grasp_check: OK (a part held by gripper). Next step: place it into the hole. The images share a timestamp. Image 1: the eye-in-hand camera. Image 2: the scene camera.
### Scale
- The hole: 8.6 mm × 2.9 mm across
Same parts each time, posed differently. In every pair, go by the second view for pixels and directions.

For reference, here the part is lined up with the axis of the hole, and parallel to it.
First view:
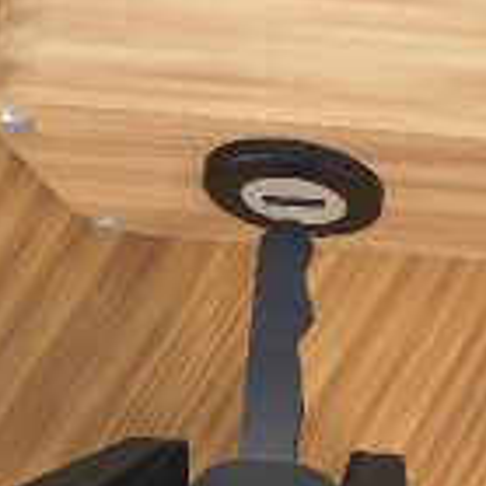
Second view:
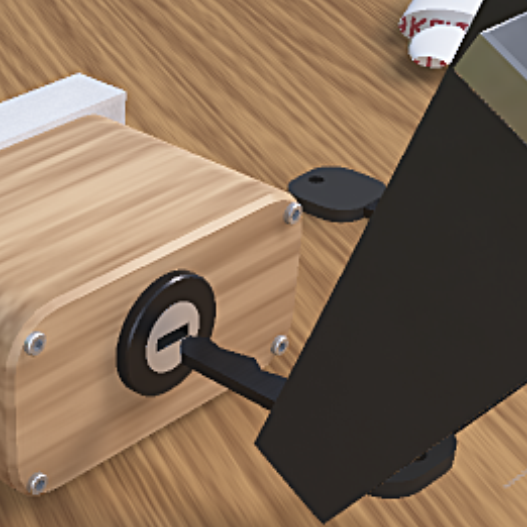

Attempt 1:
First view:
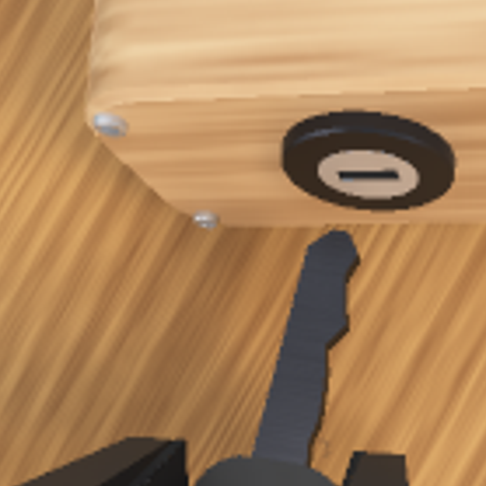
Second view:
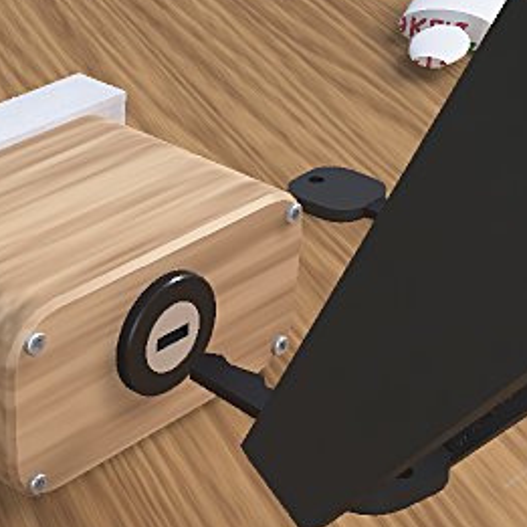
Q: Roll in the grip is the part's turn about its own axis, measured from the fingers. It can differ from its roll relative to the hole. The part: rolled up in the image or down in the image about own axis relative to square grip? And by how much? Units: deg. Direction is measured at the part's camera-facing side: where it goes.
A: 9 deg down
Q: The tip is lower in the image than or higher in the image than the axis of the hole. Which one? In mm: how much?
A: 1.5 mm lower
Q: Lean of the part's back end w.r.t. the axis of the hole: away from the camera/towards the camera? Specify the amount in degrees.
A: 11 deg towards
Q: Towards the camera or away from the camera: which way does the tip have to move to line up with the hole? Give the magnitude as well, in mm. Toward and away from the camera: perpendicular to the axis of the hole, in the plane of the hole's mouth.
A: 2.8 mm away
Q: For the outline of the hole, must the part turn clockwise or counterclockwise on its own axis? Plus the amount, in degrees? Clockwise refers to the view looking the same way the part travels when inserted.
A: 0 deg
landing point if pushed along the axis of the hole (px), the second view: (161, 340)
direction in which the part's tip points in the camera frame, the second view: [-0.52, -0.43, 0.74]
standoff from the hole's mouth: 9.0 mm

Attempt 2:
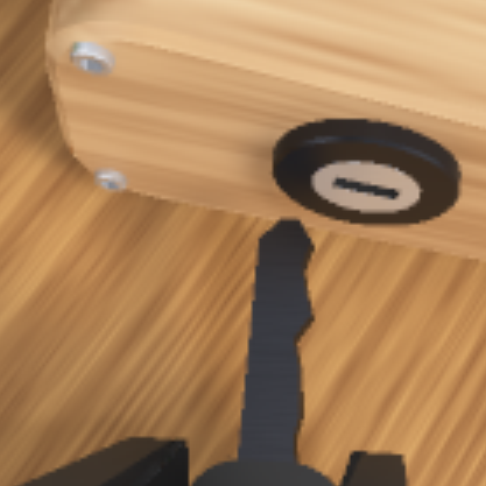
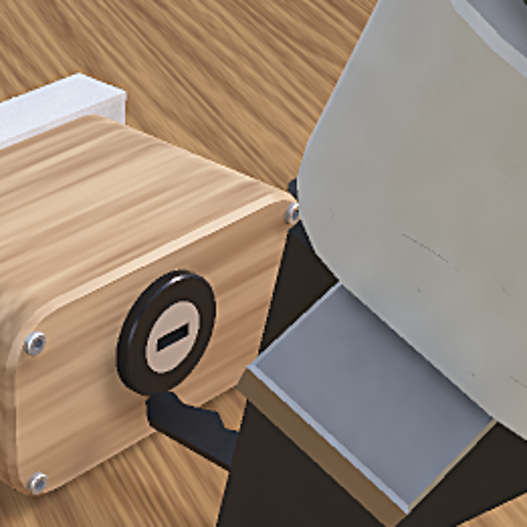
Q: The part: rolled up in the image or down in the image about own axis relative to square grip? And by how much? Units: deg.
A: 5 deg down
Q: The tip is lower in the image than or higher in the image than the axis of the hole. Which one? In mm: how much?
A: 12.1 mm lower
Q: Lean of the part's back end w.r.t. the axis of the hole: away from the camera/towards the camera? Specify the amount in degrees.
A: 0 deg
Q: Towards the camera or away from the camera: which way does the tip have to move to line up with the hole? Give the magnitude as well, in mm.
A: 0.2 mm away
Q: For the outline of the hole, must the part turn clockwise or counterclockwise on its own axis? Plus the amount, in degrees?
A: 22 deg clockwise
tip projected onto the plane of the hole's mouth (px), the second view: (140, 394)
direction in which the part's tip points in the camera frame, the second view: [-0.66, -0.44, 0.61]
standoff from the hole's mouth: 2.8 mm

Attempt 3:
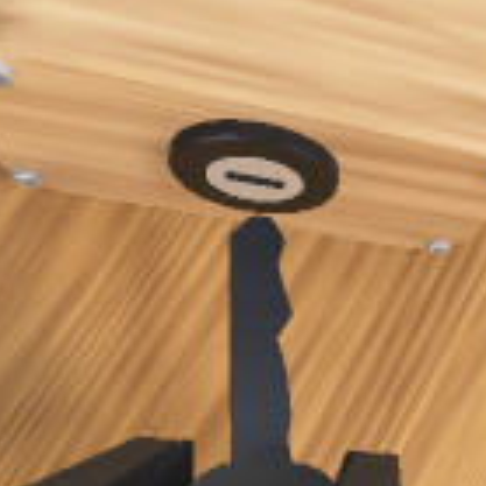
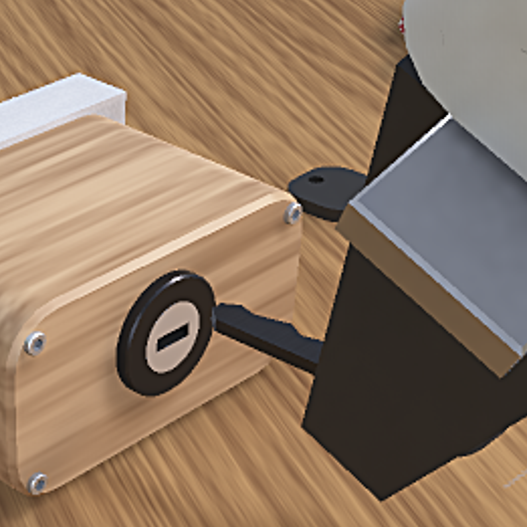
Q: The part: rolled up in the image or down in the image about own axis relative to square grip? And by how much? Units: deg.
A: 22 deg up
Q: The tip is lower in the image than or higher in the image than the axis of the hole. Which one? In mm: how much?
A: 7.7 mm higher
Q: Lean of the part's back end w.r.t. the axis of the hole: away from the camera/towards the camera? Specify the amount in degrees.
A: 3 deg away
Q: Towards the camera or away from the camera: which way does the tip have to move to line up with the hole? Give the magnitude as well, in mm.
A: 6.2 mm away
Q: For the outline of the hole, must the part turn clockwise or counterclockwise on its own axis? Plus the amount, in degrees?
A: 3 deg counterclockwise
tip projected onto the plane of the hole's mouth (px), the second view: (174, 290)
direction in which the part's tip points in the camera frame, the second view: [-0.71, -0.41, 0.58]
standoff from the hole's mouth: 10.0 mm

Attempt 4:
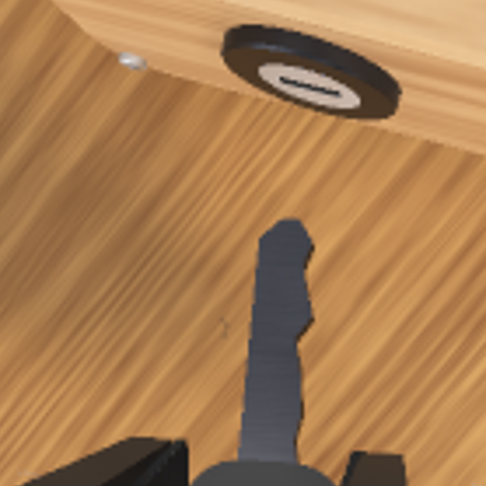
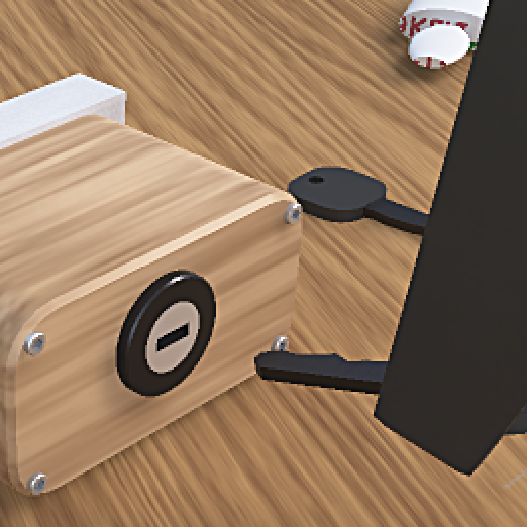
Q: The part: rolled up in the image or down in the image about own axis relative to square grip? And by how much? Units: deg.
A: 0 deg
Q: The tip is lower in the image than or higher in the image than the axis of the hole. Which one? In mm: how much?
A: 3.2 mm higher
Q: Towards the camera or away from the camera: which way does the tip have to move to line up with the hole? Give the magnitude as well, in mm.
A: 0.1 mm towards
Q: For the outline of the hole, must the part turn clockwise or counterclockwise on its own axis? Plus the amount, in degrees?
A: 0 deg
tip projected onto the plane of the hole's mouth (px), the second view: (181, 322)
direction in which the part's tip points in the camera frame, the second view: [-0.76, -0.15, 0.64]
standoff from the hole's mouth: 18.6 mm
